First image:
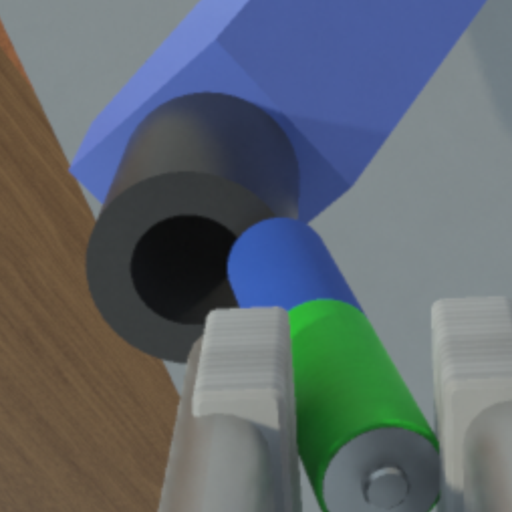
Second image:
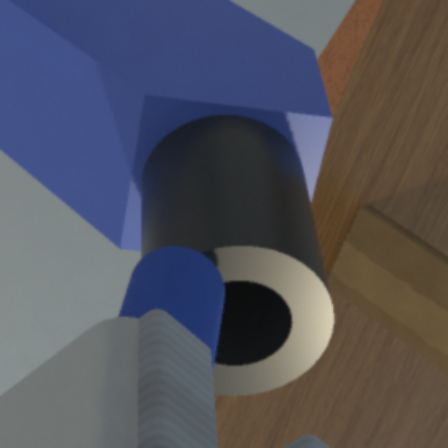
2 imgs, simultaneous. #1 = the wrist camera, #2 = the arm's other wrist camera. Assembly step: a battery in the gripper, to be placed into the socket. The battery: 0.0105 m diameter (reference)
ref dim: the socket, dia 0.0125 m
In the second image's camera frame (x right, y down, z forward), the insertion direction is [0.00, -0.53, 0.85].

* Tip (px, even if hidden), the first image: (277, 263)
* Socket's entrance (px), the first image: (190, 270)
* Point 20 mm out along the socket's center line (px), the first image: (171, 355)
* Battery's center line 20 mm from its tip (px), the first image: (317, 347)
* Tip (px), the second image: (177, 287)
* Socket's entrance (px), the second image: (237, 324)
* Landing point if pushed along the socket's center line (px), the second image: (177, 281)
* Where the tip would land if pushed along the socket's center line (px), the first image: (277, 259)
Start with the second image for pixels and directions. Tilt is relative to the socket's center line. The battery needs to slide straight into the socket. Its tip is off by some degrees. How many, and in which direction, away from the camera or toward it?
10 degrees, away from the camera.
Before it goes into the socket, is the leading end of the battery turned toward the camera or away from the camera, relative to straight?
away
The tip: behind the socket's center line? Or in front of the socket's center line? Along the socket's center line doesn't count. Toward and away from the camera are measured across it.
In front
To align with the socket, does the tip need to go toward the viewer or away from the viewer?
Away
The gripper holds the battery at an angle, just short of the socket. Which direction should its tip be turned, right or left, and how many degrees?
Left, 7 degrees
